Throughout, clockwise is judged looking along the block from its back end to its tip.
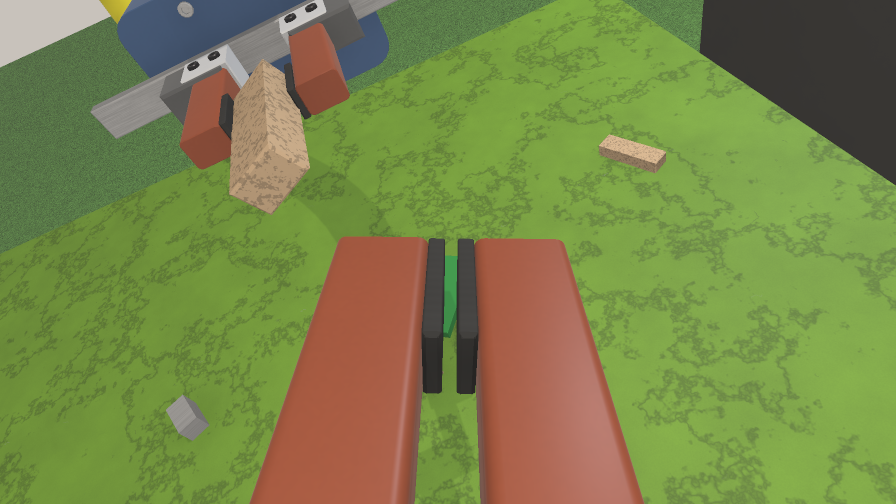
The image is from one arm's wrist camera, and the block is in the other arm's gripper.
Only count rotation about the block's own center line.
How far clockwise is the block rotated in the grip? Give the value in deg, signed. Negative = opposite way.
25.5
